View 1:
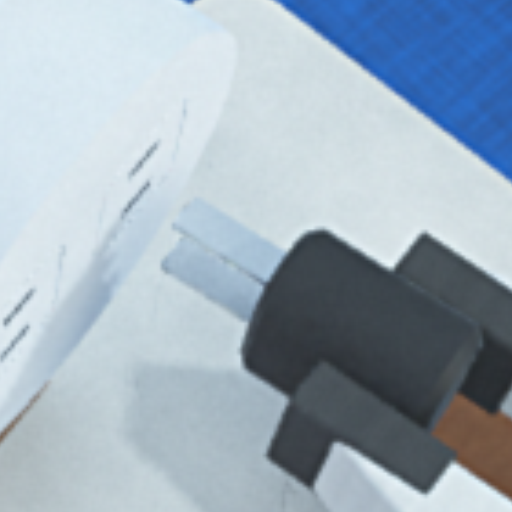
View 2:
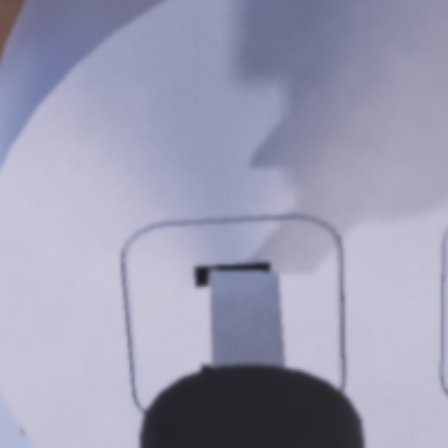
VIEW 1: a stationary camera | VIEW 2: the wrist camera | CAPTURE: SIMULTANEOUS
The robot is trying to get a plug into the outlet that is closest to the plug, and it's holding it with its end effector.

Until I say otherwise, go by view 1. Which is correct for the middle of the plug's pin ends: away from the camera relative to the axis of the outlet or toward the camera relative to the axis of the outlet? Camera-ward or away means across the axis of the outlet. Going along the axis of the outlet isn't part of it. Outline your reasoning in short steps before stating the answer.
View 1: tip at (176, 231), outlet at (140, 179)
View 2: tip at (241, 327), outlet at (235, 324)
Let g be the gap along the axis, d the offset away from view 1's camera, and s the offset downward in view 1
s ≈ 3.4 mm
In view 1 it looks 9.2 mm out along the axis: 0.98 g + 0.2 d = 9.2
In view 2 it looks 0.3 mm out along the axis: 0.69 g - 0.66 d - 0.3 s = 0.3
Solving: g = 8.1 mm, d = 6.4 mm
=> Away

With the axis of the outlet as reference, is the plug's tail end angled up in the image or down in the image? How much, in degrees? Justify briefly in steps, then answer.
Tip at (176, 231)
30 mm back along its center line: (342, 336)
If it were straight, that would be at (338, 342)
The difference has a component of 7.2 px up in the image
At about 6.63 px/mm, that's 7.2 / 6.63 = 1.1 mm
Its tail end leans asin(1.1 / 30) = 2° that way, so its tip points down in the image
=> Up, 2°

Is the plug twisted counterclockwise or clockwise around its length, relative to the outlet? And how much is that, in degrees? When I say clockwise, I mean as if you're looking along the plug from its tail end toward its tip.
Clockwise, 4°

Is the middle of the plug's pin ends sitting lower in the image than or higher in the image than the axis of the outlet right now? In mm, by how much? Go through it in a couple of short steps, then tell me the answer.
Tip at (176, 231), outlet at (140, 179)
Gap along the axis ≈ 8.0 mm
Pushed straight in, it lands at (134, 202)
Its miss has a component of 22.4 px down in the image
Scale that way ≈ 6.51 px/mm
Offset = 22.4 / 6.51 = 3.4 mm
=> Lower, 3.4 mm

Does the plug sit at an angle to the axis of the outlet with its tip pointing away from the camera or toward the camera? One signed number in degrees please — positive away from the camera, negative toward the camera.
-1
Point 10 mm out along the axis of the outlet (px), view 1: (193, 215)
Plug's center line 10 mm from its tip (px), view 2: (245, 409)
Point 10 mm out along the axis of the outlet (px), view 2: (242, 400)
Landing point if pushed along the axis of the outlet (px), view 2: (236, 267)

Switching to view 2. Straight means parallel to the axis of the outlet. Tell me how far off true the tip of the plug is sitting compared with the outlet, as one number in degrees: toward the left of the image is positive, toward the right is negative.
-2°

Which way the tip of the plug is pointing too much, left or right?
It points too much to the right.
